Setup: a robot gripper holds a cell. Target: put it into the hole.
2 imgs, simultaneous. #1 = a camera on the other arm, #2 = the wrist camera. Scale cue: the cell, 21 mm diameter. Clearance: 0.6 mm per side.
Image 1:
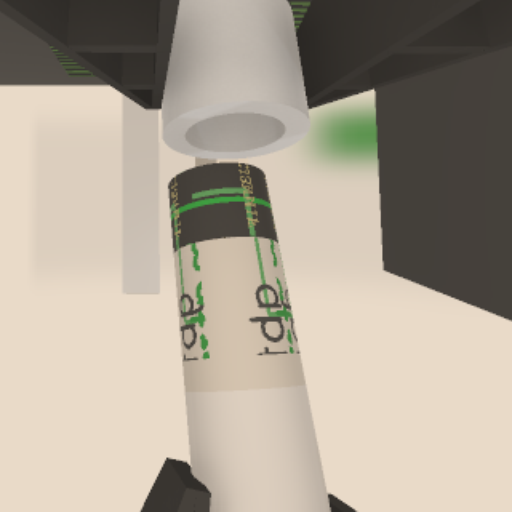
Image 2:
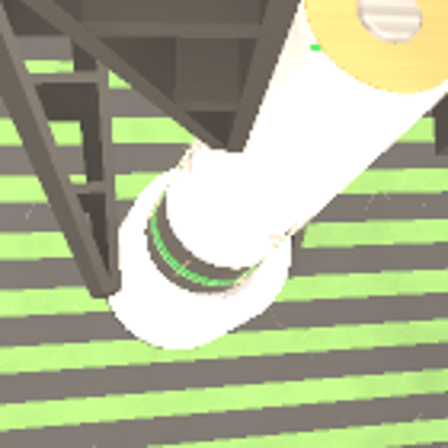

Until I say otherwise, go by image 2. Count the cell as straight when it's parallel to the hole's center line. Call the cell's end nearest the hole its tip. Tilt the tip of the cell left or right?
Right
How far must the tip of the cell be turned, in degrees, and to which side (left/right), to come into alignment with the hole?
2 degrees, right
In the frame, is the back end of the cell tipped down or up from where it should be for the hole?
up
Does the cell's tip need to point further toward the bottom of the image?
No
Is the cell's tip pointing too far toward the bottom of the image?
Yes
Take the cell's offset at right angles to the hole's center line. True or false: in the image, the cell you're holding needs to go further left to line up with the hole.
False
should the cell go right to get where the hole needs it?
yes
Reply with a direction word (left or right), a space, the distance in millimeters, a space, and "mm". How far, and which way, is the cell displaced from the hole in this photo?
left 4.3 mm
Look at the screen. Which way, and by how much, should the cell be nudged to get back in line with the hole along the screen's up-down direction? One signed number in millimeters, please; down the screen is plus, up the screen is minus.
-2.2 mm
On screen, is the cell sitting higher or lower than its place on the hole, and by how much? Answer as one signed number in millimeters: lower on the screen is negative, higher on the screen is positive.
-2.2 mm
